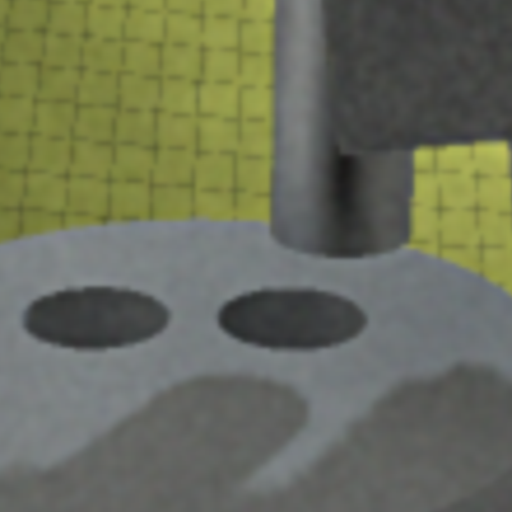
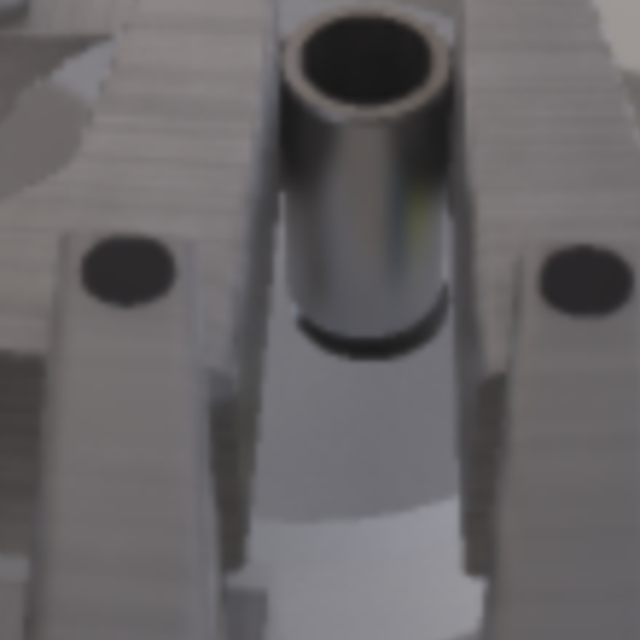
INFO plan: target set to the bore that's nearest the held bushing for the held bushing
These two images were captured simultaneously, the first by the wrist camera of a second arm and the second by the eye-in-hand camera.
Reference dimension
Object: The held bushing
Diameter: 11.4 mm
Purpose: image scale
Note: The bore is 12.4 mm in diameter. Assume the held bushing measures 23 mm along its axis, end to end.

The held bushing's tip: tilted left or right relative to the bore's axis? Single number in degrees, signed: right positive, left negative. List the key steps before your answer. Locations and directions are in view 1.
Tip at [340, 231]
10 mm back along its center line: [344, 111]
If it were straight, that would be at [344, 111]
The difference has a component of 0.0 px left
At about 12.76 px/mm, that's 0.0 / 12.76 = 0.0 mm
Its tail end leans asin(0.0 / 10) = 0° that way
=> 0
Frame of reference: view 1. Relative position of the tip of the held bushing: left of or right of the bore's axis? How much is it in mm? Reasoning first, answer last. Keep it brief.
Tip at [340, 231], bore at [291, 317]
Gap along the axis ≈ 7.7 mm
Pushed straight in, it lands at [337, 319]
Its miss has a component of 45.7 px right
Scale that way ≈ 12.14 px/mm
Offset = 45.7 / 12.14 = 3.8 mm
=> right, 3.8 mm
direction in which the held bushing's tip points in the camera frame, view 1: [-0.01, 0.98, 0.19]
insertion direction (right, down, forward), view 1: [-0.01, 0.98, 0.19]
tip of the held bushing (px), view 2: [364, 277]
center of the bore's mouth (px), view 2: [369, 299]
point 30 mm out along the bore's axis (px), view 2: [373, 28]
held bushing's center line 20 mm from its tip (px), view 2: [366, 92]
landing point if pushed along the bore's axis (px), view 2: [363, 336]
